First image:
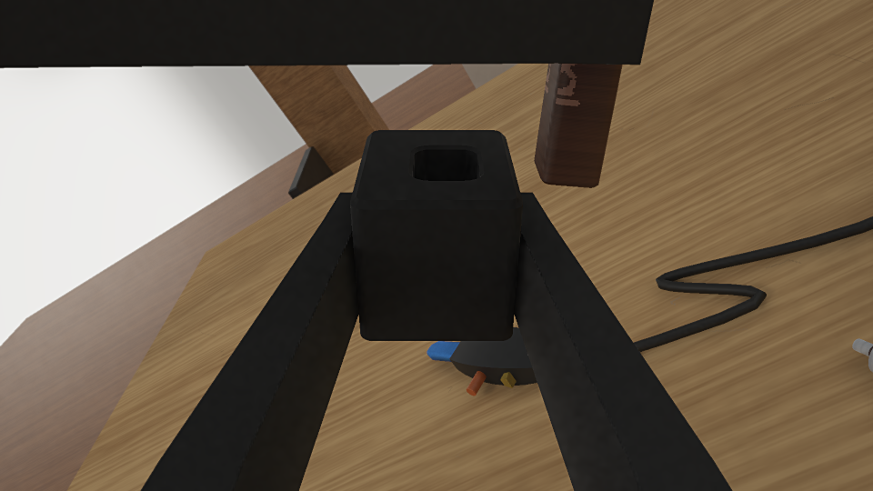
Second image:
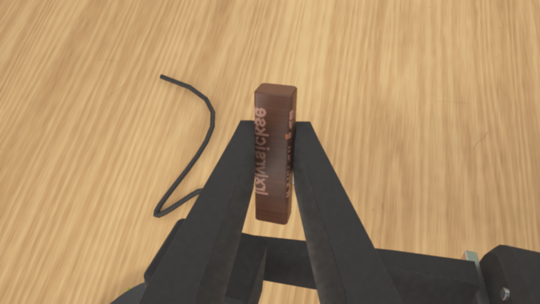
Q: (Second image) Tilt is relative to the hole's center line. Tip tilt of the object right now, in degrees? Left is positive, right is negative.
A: -4°
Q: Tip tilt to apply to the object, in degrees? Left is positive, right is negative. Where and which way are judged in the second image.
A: +4°
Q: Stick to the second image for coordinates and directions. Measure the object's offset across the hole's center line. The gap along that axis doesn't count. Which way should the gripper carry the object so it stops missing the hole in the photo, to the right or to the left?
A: It should carry it to the left.
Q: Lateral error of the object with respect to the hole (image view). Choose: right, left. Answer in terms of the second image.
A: Right
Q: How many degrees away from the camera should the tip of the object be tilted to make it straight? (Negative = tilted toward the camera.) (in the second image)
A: 5°
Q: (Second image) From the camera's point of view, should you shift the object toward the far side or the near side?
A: The near side
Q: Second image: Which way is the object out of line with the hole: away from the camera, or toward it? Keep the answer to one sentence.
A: It is out of line away from the camera.
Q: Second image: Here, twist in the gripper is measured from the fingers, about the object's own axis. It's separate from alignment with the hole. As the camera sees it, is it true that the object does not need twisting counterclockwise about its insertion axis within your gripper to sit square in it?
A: No
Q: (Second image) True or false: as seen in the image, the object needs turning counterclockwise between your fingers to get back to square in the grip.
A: True
